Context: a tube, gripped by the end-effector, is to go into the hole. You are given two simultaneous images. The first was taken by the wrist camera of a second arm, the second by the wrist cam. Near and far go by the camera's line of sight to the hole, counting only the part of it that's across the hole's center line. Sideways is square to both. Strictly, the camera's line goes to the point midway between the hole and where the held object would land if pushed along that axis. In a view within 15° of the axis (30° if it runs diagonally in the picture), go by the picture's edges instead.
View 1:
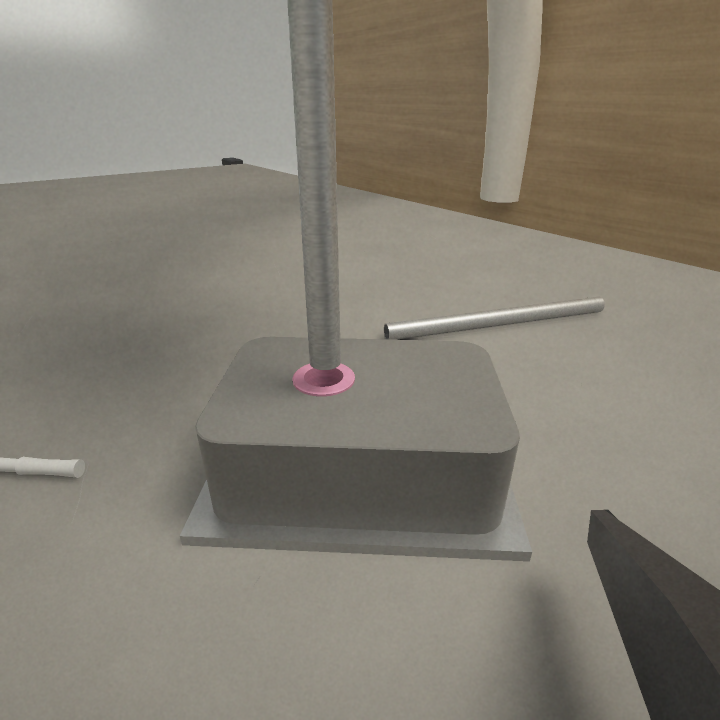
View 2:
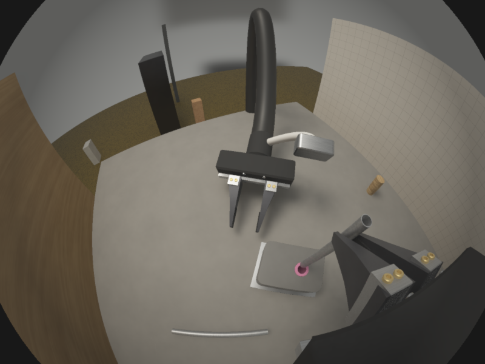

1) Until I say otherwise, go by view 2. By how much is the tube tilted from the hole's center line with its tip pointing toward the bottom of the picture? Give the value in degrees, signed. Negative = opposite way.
0
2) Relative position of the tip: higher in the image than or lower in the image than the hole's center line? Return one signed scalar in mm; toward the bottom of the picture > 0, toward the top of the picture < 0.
-5.4
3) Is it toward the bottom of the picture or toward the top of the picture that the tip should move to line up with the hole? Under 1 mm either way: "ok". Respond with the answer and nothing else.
down
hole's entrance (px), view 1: [323, 376]
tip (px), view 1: [325, 362]
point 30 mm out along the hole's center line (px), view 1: [320, 294]
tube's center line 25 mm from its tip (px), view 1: [322, 289]
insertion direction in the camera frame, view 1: [0.00, 0.87, 0.49]
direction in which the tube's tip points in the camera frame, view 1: [0.00, 0.87, 0.49]
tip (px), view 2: [303, 264]
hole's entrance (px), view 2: [301, 269]
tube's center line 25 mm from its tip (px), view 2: [309, 260]
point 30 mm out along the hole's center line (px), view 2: [309, 265]
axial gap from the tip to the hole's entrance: 8.8 mm
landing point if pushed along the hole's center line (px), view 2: [301, 265]
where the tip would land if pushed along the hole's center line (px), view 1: [326, 384]
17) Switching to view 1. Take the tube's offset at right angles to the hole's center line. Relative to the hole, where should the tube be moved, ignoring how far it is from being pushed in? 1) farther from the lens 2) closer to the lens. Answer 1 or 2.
1
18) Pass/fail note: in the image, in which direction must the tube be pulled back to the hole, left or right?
Left
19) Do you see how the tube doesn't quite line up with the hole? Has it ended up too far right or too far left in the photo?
It's ended up too far right.
